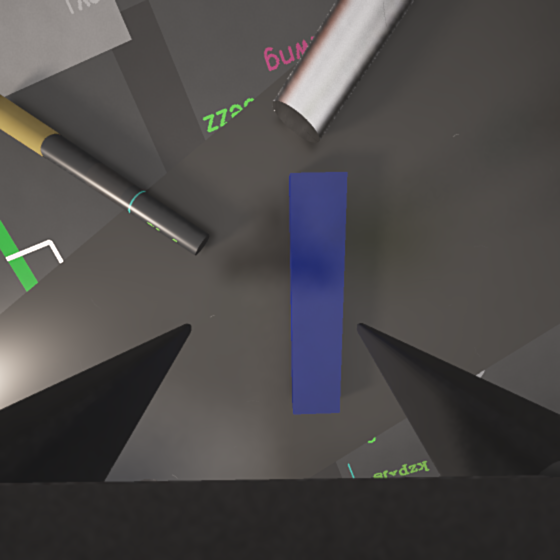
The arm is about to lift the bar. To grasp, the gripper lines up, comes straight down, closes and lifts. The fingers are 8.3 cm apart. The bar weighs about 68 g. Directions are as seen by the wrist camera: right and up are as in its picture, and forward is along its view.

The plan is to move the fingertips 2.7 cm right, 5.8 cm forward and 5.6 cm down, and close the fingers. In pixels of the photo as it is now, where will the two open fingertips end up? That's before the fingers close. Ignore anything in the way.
(256, 392) and (371, 391)

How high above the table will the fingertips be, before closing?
1.0 cm

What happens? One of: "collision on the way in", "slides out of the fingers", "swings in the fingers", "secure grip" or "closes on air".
secure grip

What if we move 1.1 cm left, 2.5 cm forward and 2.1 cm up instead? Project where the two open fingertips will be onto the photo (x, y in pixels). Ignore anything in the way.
(186, 284) and (326, 284)

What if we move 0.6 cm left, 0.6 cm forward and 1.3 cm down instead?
(183, 350) and (342, 349)
